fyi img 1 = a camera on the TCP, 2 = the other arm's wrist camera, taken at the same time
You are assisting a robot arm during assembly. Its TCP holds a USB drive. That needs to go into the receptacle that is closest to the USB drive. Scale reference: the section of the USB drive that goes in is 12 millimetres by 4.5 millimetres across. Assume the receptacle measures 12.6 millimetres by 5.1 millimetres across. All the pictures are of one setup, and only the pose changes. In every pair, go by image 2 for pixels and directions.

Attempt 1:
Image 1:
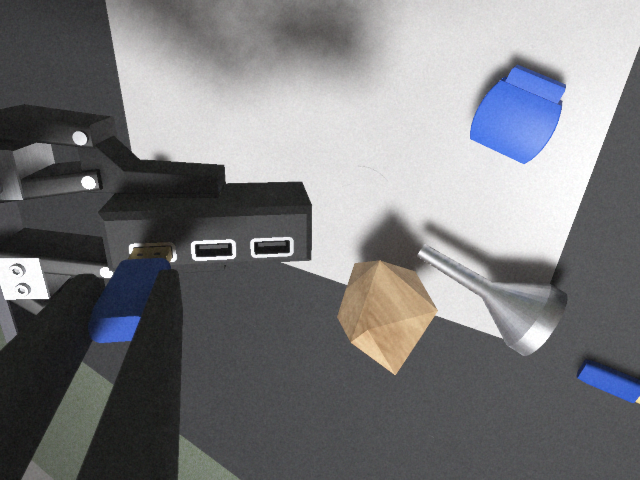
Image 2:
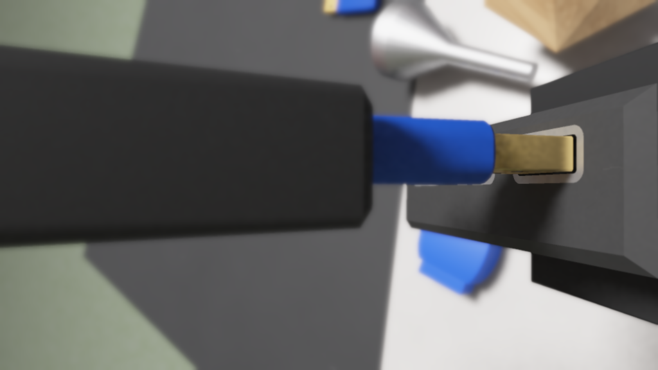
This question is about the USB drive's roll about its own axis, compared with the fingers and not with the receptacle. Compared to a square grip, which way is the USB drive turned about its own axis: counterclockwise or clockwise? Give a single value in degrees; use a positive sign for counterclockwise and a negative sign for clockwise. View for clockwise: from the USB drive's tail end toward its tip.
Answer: 0

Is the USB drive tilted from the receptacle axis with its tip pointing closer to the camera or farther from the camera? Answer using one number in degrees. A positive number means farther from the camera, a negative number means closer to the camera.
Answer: 0

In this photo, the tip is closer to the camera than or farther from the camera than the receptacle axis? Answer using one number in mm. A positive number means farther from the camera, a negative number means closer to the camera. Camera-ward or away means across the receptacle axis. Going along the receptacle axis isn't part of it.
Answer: 0.0

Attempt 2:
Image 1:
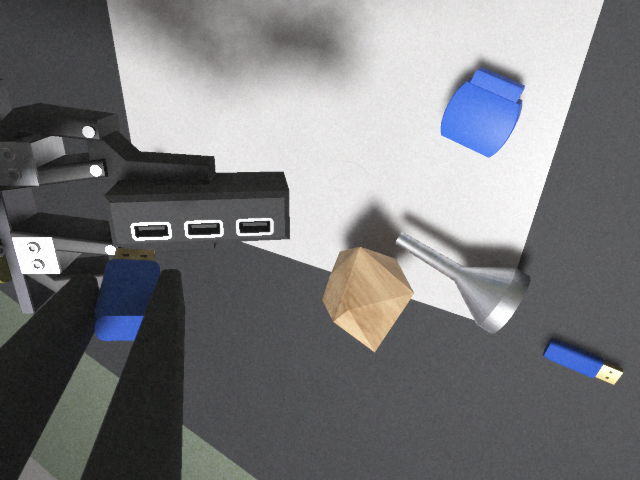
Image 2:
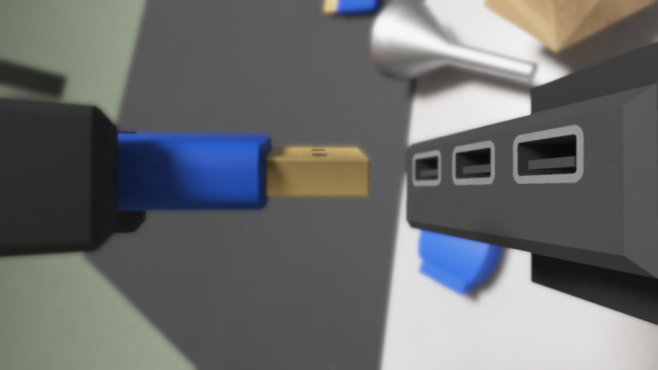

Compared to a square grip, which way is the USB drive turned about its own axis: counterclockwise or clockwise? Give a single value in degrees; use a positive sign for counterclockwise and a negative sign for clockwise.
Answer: -11

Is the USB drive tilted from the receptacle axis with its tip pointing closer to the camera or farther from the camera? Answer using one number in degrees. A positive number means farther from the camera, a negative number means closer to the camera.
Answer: -10

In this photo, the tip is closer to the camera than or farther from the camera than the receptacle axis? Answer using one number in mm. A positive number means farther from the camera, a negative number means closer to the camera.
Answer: -0.1
